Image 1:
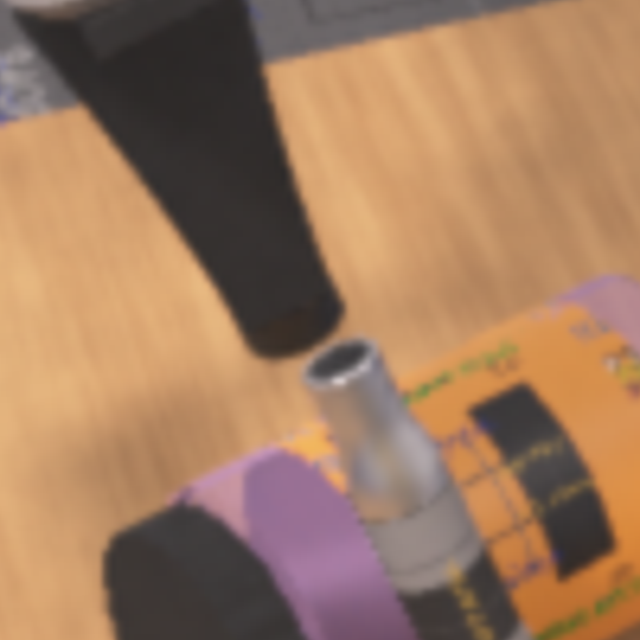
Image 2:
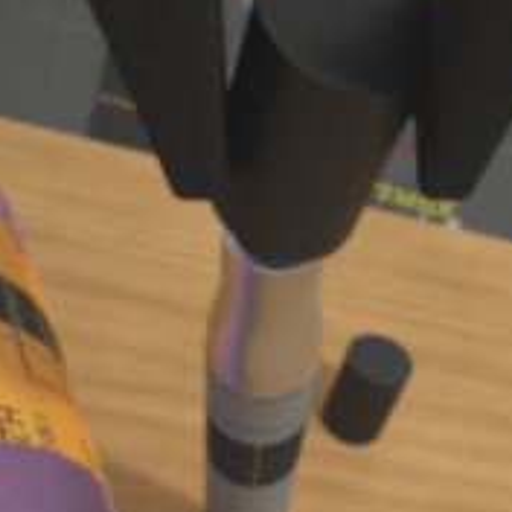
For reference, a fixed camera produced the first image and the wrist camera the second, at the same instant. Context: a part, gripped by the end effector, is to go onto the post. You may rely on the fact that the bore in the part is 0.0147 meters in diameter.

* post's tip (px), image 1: (339, 360)
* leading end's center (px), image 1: (295, 324)
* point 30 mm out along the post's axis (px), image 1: (264, 207)
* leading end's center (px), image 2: (283, 196)
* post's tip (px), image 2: (276, 225)
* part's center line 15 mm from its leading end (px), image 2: (323, 88)
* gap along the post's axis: 9.4 mm
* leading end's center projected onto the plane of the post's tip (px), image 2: (276, 251)
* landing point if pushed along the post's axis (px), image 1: (318, 371)

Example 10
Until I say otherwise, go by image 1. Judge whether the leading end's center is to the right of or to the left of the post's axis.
left

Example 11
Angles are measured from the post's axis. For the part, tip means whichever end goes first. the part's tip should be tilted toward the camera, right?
yes

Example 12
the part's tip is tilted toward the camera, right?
no
